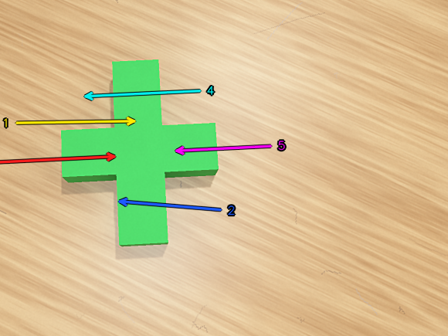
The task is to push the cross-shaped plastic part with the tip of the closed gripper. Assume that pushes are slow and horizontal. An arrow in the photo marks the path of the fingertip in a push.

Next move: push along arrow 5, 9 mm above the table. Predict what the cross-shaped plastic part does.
It slides along with almost no turn.

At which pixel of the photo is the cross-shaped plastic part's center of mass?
[140, 153]

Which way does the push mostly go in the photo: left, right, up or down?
left

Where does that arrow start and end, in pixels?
From [270, 146] to [176, 150]
